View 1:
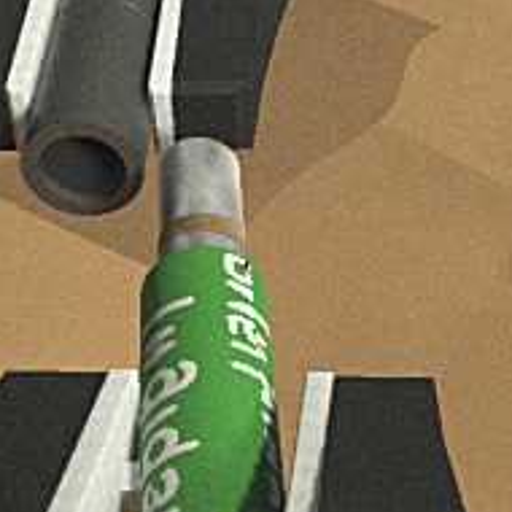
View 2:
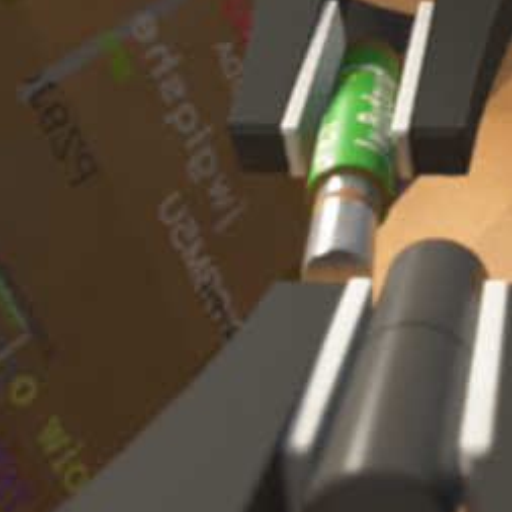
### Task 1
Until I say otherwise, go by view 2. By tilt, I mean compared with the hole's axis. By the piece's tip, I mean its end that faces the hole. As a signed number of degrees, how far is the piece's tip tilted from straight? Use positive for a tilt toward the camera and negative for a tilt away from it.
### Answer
-3°
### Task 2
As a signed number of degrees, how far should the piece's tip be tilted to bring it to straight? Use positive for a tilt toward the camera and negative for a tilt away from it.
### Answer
+3°
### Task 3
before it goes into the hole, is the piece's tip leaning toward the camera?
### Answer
no
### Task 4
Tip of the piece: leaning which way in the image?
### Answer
Right
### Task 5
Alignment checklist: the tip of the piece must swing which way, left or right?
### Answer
left
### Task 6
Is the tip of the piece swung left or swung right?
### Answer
It's swung right.
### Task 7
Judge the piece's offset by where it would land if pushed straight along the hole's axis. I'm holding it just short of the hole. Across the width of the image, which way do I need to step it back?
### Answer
To the right.
